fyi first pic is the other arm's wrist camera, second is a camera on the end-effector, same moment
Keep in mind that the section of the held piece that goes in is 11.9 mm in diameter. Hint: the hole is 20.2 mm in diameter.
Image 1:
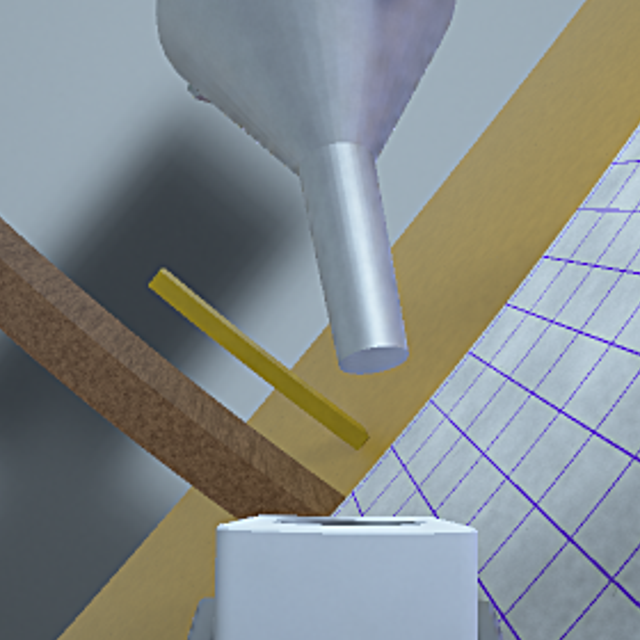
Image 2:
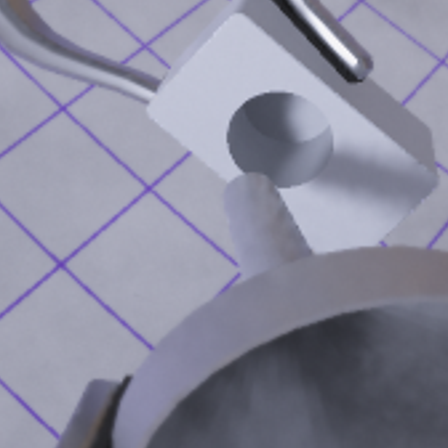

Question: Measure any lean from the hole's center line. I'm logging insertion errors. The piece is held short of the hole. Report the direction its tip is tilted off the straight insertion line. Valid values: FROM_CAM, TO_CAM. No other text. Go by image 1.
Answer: TO_CAM

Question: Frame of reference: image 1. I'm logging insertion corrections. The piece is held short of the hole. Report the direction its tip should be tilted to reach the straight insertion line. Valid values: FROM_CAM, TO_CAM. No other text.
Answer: FROM_CAM

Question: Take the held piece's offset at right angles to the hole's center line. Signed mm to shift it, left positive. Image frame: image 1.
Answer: 3 mm

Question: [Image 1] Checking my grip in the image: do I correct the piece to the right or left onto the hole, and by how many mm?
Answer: Left, 3 mm

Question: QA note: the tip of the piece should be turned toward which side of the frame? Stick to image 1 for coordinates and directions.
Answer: Left

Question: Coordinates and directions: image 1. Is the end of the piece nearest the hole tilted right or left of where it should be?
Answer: right

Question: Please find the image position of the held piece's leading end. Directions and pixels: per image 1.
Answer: [374, 360]

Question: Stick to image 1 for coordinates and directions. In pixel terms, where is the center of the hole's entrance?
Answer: [349, 522]

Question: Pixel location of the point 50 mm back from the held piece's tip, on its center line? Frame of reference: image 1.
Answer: [320, 79]

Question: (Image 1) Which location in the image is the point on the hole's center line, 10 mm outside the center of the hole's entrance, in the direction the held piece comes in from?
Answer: [349, 448]

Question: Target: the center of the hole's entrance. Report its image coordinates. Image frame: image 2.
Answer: [279, 140]

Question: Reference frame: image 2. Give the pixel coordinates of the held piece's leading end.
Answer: [250, 197]

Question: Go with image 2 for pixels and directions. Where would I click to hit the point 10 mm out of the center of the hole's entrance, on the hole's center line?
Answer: [275, 162]

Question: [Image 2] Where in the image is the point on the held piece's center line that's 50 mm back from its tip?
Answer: [321, 370]

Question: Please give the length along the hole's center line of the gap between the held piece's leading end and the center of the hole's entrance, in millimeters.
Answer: 22 mm

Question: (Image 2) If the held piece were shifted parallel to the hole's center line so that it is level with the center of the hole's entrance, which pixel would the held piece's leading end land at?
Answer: [263, 147]

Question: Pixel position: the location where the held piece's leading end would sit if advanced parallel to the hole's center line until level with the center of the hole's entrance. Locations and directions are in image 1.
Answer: [373, 523]

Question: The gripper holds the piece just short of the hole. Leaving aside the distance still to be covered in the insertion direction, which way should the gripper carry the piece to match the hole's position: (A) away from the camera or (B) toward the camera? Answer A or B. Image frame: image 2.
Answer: B

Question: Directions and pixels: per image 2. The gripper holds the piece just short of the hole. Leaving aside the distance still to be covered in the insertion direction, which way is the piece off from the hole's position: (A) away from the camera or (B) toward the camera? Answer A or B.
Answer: A
